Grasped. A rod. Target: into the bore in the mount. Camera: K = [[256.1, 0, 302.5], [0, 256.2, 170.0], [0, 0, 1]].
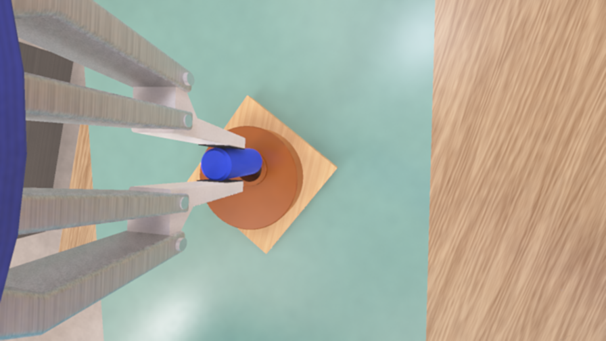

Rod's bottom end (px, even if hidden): (250, 161)
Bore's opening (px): (249, 168)
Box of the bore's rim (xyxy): [236, 155, 261, 181]
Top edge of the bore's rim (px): (247, 155)
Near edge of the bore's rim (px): (261, 167)
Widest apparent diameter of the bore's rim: 27 px
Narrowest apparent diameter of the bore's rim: 25 px
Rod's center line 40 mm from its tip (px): (223, 164)
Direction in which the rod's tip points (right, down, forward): [0.19, -0.07, 0.98]
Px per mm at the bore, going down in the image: 1.4
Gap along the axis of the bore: 0.3 mm
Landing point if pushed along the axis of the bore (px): (251, 161)
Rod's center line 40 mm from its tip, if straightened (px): (223, 164)
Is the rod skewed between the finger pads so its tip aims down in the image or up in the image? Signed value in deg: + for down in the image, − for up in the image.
-4
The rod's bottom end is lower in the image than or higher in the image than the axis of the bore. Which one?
Higher
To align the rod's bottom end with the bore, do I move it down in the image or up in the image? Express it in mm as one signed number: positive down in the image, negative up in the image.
5.1
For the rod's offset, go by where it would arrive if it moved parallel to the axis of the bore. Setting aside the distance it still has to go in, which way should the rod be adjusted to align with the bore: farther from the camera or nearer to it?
Farther
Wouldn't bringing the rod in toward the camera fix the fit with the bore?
No
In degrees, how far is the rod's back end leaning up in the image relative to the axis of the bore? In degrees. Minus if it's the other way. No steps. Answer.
0
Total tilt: 0°
